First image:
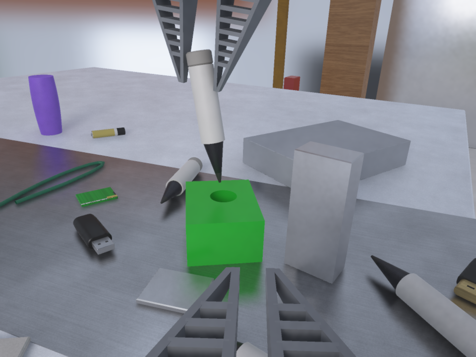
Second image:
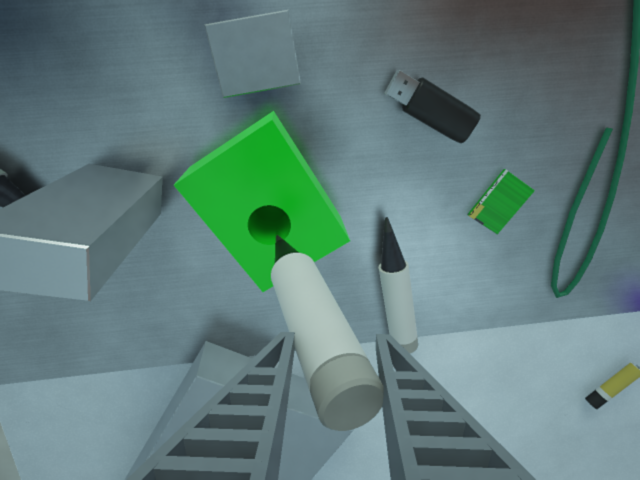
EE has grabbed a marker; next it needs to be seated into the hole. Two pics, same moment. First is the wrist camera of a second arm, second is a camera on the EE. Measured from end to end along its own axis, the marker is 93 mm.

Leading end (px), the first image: (219, 182)
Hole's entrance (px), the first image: (223, 196)
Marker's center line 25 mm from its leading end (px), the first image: (214, 149)
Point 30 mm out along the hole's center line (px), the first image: (223, 158)
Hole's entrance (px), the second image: (269, 225)
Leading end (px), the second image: (277, 236)
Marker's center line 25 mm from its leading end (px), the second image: (290, 264)
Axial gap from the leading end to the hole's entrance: 10.0 mm
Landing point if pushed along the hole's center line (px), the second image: (277, 228)
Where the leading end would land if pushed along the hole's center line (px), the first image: (219, 194)

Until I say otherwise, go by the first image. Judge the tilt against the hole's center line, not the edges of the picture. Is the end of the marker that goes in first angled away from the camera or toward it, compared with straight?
toward

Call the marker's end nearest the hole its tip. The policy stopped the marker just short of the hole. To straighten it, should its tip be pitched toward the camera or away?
Its tip should be pitched away from the camera.

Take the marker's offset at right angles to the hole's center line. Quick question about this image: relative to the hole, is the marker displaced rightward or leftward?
It's displaced leftward.

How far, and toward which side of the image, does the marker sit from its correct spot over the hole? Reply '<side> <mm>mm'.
left 2.7mm

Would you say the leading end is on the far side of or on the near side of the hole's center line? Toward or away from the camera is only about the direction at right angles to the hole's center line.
Far side

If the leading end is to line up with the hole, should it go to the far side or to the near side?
Near side

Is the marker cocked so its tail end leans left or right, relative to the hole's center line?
Left

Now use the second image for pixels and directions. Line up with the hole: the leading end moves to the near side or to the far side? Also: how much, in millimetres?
Near side, 1.2 mm

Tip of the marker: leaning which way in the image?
Left

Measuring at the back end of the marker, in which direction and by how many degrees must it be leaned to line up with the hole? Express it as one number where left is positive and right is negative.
+12°
